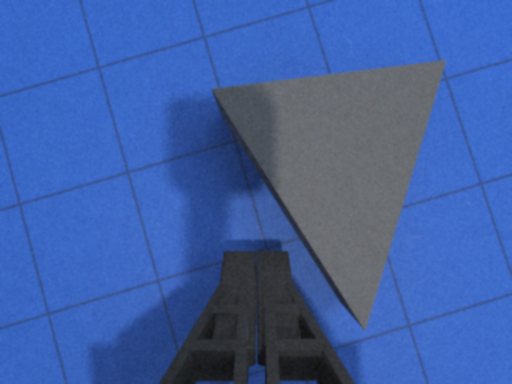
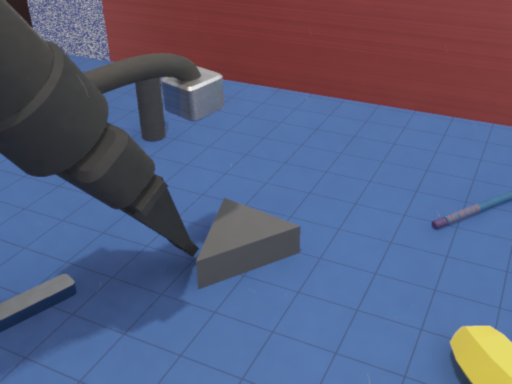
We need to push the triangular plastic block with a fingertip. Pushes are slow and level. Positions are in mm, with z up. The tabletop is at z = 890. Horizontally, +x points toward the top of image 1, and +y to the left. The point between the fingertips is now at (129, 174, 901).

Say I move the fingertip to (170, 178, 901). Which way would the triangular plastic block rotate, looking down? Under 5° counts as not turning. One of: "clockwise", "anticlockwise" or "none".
clockwise

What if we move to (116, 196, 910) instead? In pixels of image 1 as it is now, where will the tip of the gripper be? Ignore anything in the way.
(179, 307)

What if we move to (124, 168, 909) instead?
(273, 281)

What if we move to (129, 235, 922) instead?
(14, 274)

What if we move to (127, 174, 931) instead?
(256, 290)
